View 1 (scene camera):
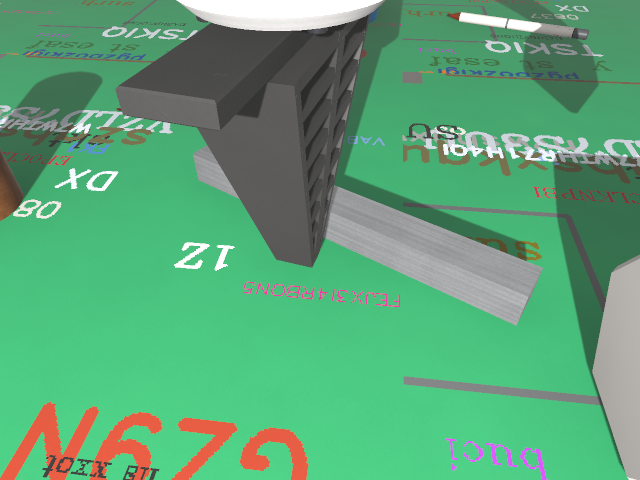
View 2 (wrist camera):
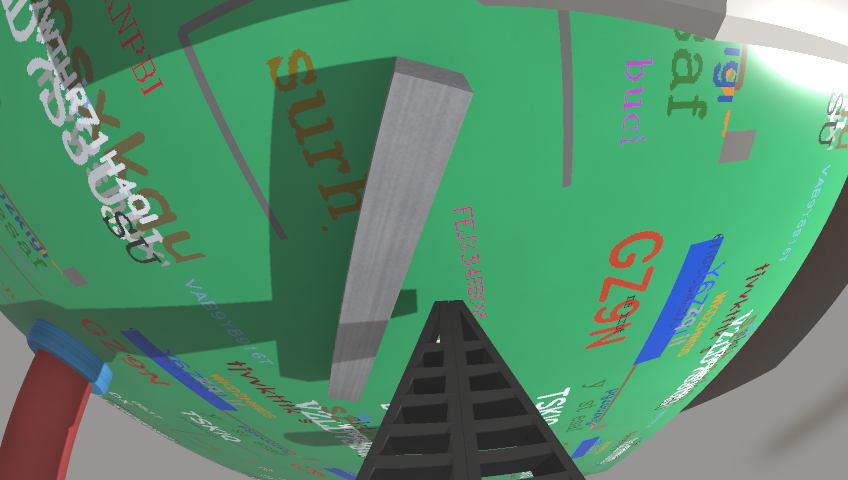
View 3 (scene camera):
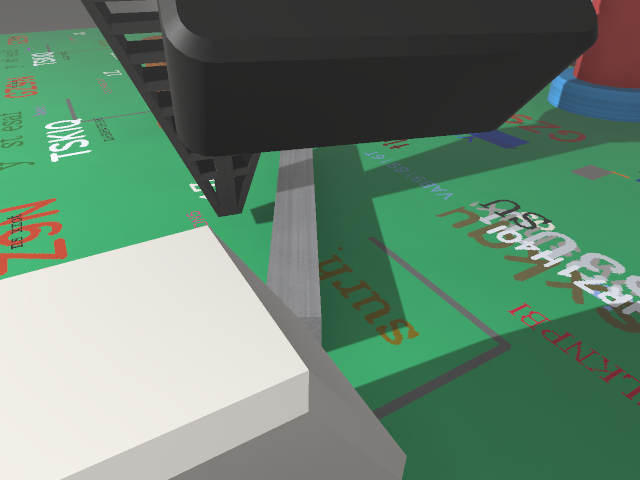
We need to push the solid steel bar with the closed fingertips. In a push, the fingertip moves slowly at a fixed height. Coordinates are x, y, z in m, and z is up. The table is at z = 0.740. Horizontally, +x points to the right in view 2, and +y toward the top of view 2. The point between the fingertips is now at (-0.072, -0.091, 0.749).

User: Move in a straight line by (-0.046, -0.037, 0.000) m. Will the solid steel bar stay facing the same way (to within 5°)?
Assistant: No.

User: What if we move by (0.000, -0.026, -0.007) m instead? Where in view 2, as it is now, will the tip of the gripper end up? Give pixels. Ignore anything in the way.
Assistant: (443, 333)

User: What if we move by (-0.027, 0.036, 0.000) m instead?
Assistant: (364, 242)

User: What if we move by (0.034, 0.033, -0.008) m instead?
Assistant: (549, 229)

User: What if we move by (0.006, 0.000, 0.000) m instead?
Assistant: (465, 312)
